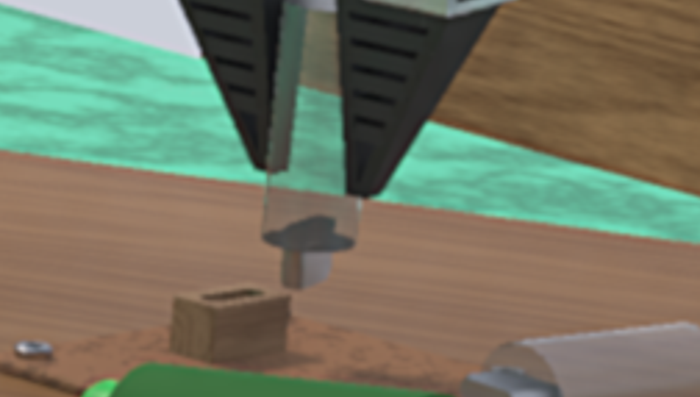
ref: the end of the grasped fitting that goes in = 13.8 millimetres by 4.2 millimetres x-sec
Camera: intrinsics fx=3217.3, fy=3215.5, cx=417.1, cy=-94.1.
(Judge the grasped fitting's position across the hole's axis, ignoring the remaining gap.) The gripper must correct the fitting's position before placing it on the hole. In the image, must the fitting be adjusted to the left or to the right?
To the left

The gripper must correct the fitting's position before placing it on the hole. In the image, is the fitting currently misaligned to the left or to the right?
To the right

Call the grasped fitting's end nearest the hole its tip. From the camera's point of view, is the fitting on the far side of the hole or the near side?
The near side

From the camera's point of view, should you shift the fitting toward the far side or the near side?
The far side

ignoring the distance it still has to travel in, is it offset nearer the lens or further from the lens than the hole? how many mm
nearer the lens, 4.2 mm
